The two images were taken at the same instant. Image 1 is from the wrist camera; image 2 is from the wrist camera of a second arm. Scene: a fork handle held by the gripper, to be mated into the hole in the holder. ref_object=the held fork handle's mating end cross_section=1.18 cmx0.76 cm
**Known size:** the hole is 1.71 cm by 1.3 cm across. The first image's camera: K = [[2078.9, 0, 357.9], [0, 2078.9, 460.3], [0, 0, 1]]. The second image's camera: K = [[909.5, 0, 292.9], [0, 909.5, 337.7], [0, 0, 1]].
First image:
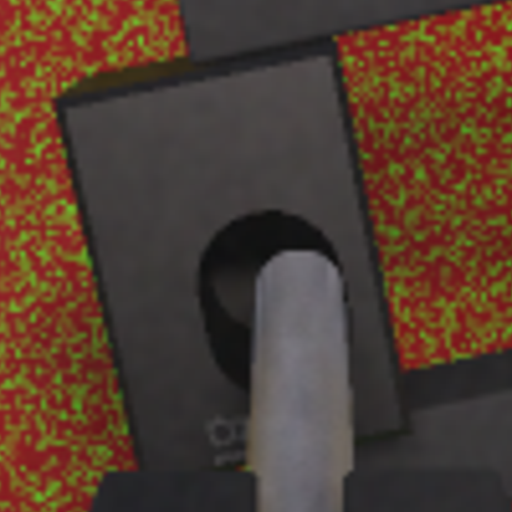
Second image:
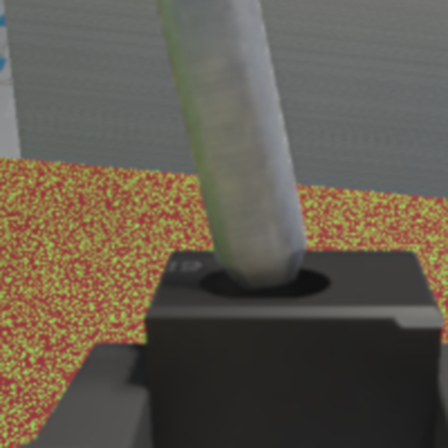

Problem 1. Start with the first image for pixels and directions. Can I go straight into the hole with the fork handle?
No. Swing the fork handle's tail end 12° up in the image, pivoting on its leading end. Roll it 11° counterclockwise, as seen from its tail end. Shift the fork handle 2.2 mm left. Then push it straight in.
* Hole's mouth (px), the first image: (274, 306)
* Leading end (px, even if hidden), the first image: (299, 297)
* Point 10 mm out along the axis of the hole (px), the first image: (276, 325)
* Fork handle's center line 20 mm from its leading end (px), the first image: (300, 386)
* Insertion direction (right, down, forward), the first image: [-0.06, -0.23, 0.97]
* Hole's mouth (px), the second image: (265, 282)
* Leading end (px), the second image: (268, 281)
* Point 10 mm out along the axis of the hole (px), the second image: (264, 206)
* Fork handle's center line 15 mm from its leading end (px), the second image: (242, 164)
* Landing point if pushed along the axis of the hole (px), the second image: (268, 288)
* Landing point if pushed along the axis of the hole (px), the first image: (299, 295)
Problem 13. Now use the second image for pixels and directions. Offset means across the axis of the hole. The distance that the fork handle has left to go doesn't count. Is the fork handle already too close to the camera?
Yes
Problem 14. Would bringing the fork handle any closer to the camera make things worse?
Yes
